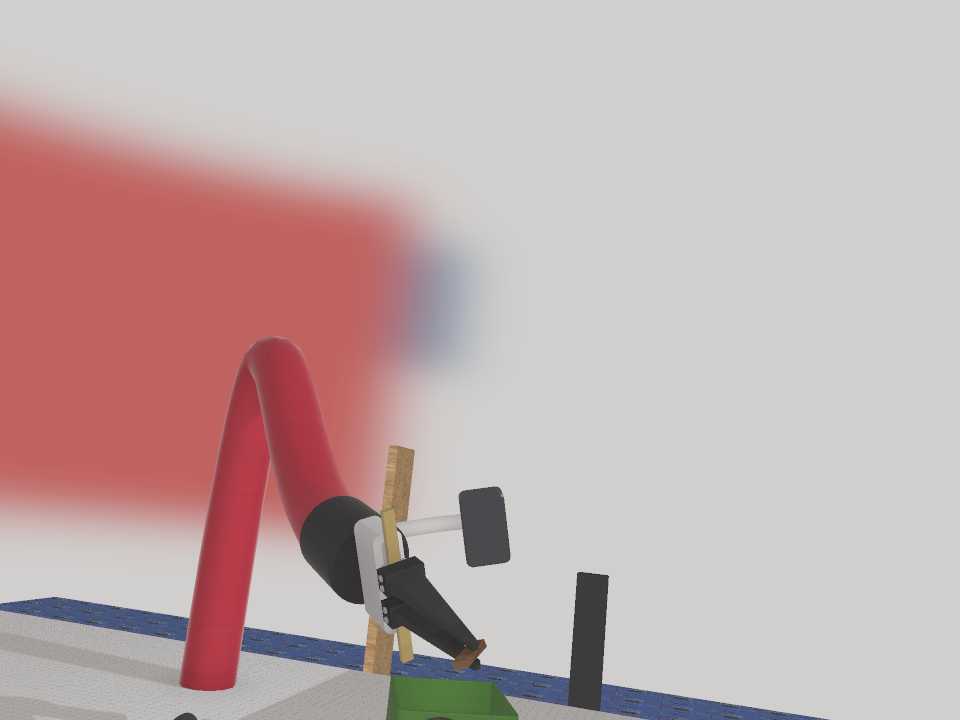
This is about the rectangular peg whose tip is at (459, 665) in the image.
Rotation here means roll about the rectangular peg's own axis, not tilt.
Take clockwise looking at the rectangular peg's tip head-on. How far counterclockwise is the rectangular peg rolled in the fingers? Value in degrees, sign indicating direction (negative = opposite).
19.0

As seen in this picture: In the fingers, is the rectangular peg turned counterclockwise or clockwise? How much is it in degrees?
19.0 degrees counterclockwise

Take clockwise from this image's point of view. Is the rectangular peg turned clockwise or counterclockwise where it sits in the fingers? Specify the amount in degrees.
19.0 degrees counterclockwise

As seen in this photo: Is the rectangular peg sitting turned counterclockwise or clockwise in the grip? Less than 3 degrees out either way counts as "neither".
counterclockwise
